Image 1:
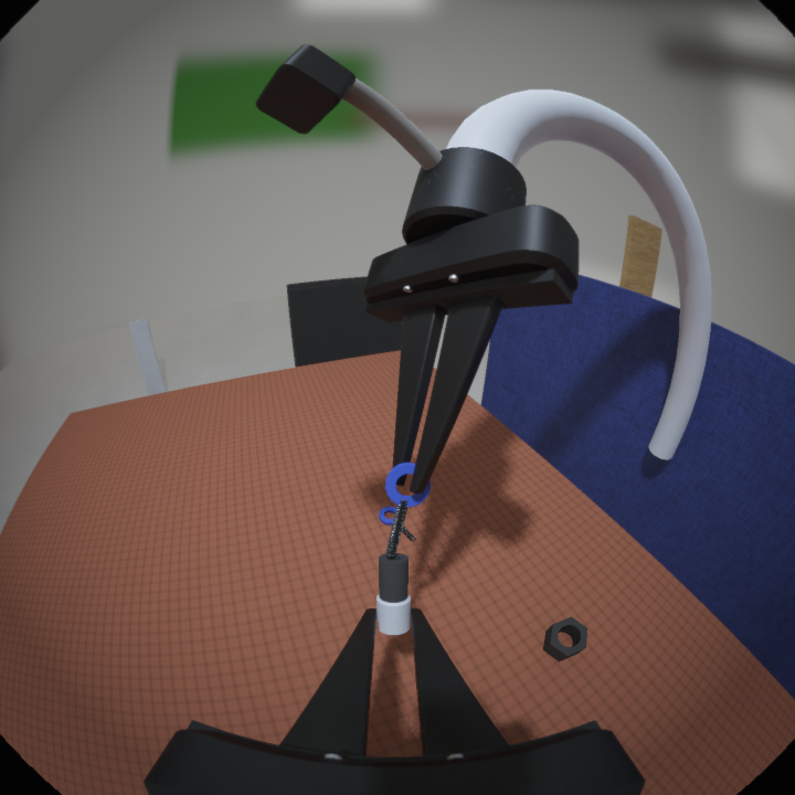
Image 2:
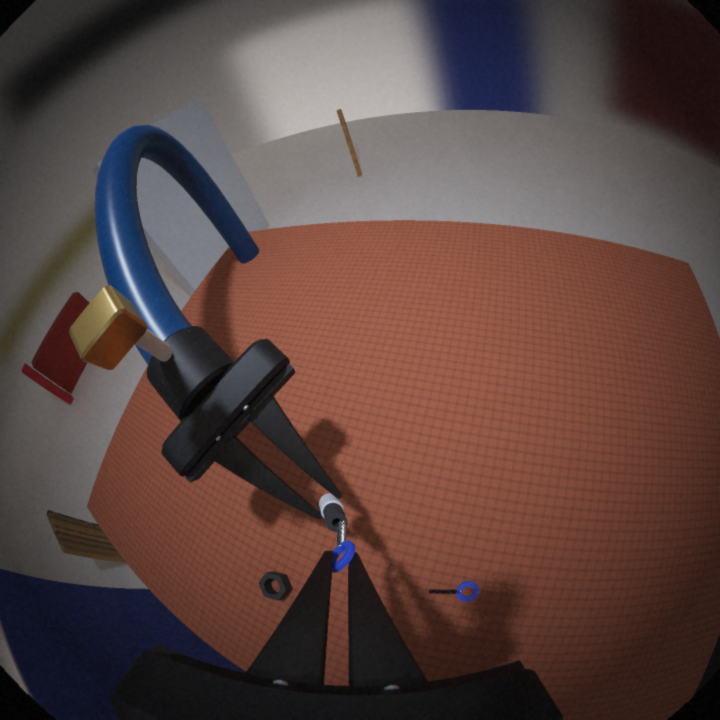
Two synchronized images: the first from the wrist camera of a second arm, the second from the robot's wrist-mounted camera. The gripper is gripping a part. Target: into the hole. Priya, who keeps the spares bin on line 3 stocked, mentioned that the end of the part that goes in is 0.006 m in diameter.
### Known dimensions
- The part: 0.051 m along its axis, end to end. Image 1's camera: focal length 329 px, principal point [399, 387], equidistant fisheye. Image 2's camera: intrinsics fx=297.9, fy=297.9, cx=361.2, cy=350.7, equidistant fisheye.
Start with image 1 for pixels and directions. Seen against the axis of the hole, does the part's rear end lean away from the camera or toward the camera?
Toward

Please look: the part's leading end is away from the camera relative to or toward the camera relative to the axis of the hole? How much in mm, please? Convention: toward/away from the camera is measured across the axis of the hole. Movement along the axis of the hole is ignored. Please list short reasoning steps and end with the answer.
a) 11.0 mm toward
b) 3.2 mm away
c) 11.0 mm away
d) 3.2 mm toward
Image 1: tip at [390, 554], hole at [393, 558]
Image 2: tip at [342, 523], hole at [336, 522]
Let g be the gap along the axis, d the offset away from image 1's camera, and s the offset to the right in image 1
s ≈ -1.7 mm
In image 1 it looks 2.0 mm out along the axis: 0.93 g + 0.38 d = 2.0
In image 2 it looks 2.0 mm out along the axis: 0.41 g + 0.78 d + 0.48 s = 2.0
Solving: g = 0.9 mm, d = 3.2 mm
Final answer: b

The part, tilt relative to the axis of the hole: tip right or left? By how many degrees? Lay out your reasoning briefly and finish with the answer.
Tip at [390, 554]
50 mm back along its center line: [412, 466]
If it were straight, that would be at [390, 463]
The difference has a component of 22.2 px right
At about 1.96 px/mm, that's 22.2 / 1.96 = 11.3 mm
Its rear end leans asin(11.3 / 50) = 13° that way, so its tip points left
Final answer: Left, 13 degrees
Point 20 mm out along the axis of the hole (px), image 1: [393, 522]
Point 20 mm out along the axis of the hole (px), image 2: [340, 533]
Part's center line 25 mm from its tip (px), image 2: [341, 542]
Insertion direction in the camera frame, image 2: [-0.21, 0.17, 0.96]
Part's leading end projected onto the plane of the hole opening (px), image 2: [341, 523]
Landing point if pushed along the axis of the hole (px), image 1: [390, 555]
